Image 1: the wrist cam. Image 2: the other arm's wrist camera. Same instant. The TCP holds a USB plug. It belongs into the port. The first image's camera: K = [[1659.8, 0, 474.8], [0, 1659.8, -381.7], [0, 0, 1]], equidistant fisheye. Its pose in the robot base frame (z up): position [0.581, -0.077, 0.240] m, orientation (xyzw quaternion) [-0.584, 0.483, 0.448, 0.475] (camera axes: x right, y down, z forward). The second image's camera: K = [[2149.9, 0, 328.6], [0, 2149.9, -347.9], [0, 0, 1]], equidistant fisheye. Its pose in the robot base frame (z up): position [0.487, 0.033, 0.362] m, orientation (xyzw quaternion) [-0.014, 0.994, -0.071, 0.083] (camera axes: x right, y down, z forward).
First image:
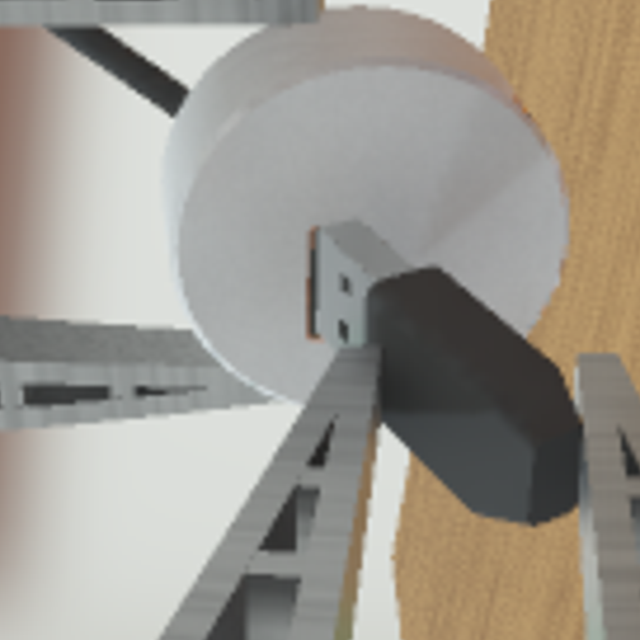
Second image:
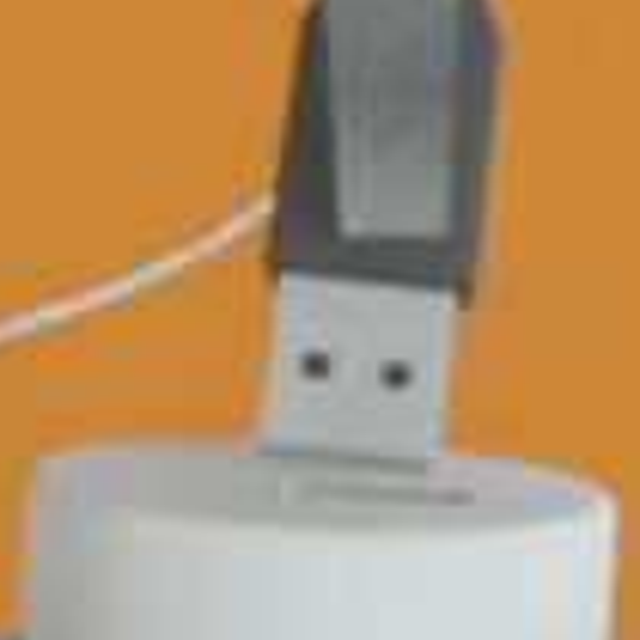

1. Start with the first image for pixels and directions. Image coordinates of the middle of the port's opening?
(334, 283)
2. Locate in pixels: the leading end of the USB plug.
(336, 274)
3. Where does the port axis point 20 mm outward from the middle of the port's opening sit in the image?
(368, 388)
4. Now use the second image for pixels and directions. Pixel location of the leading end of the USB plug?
(345, 460)
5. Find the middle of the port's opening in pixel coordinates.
(375, 493)
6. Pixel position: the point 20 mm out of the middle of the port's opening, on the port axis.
(391, 196)
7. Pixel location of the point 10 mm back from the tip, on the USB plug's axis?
(364, 318)
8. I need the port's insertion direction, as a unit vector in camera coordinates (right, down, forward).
[-0.05, 0.97, -0.22]
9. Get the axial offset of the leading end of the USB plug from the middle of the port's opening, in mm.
2.2
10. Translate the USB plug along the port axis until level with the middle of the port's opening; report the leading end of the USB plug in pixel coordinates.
(343, 492)
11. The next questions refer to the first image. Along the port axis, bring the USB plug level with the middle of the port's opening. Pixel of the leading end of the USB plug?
(333, 264)
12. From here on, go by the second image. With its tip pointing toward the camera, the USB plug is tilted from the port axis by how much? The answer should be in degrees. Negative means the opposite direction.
+20
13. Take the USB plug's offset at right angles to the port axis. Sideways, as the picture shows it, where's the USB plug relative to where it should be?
Too far left
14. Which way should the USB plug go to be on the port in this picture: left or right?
right
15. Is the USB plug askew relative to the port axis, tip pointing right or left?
Left
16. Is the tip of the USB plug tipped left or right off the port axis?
Left
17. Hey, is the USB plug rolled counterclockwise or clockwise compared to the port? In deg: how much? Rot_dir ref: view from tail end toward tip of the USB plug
2 degrees counterclockwise
